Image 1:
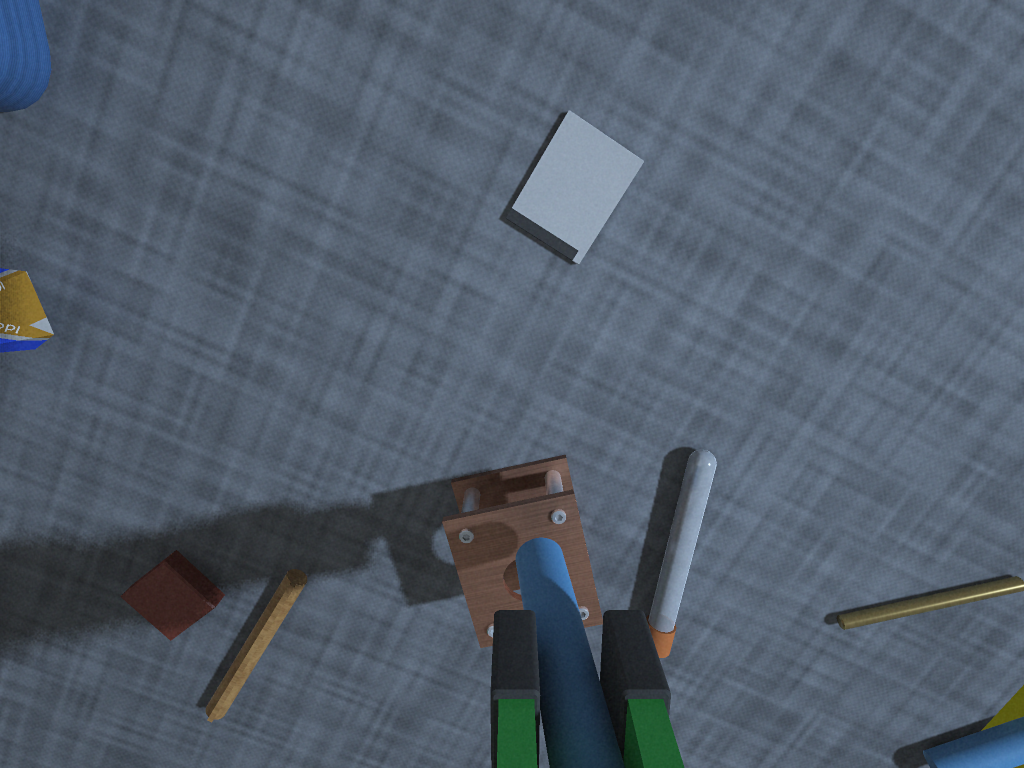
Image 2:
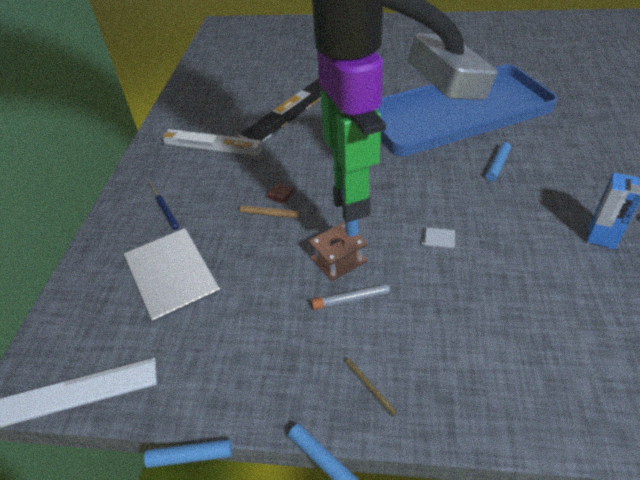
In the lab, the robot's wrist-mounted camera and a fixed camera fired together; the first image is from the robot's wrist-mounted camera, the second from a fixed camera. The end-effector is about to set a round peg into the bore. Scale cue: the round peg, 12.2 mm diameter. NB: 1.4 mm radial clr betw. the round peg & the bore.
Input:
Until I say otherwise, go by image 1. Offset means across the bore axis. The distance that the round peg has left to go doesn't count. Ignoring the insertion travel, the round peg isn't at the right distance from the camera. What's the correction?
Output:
Move it farther from the camera.
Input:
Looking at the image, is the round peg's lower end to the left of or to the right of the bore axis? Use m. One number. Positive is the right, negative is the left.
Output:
0.0030
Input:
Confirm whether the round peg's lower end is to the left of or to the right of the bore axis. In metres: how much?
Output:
0.0030 m right
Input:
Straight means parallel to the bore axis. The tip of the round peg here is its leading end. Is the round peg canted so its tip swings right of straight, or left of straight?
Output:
Left
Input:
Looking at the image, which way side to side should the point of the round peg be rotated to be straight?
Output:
Right
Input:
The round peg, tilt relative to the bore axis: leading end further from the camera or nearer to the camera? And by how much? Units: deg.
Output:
4° nearer
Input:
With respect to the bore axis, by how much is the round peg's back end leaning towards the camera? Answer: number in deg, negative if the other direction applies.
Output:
-4
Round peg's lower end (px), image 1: [539, 557]
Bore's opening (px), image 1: [529, 579]
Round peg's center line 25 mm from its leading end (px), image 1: [555, 631]
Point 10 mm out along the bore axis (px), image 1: [530, 602]
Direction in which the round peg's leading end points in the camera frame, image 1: [-0.10, -0.35, 0.93]
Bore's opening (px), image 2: [336, 243]
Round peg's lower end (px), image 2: [351, 231]
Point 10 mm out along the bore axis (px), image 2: [336, 235]
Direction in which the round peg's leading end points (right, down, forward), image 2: [0.09, 0.60, 0.79]
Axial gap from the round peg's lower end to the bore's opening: 0.0118 m
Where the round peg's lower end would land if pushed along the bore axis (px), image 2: [352, 240]
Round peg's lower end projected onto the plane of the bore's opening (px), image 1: [537, 533]
